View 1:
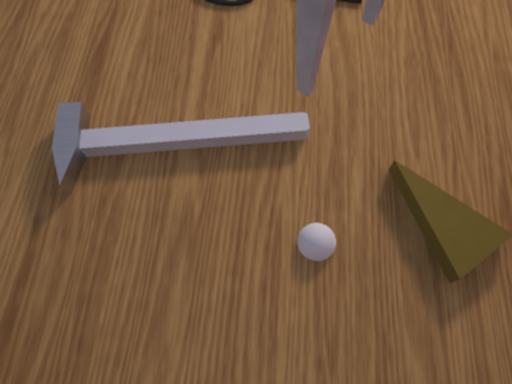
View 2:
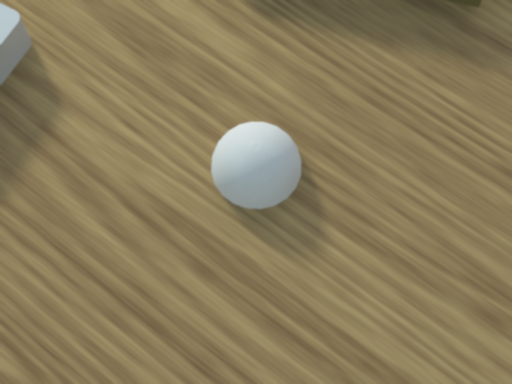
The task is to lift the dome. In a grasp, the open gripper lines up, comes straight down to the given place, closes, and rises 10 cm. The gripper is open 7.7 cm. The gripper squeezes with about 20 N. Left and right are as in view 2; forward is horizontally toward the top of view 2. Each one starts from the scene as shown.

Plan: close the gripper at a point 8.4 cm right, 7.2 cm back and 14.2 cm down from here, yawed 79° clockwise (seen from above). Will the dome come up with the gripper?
No

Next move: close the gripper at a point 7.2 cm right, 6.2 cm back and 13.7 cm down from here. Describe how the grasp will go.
It slips out of the fingers as they lift.

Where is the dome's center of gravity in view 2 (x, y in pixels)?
(256, 159)

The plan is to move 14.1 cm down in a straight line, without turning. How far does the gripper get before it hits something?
All the way
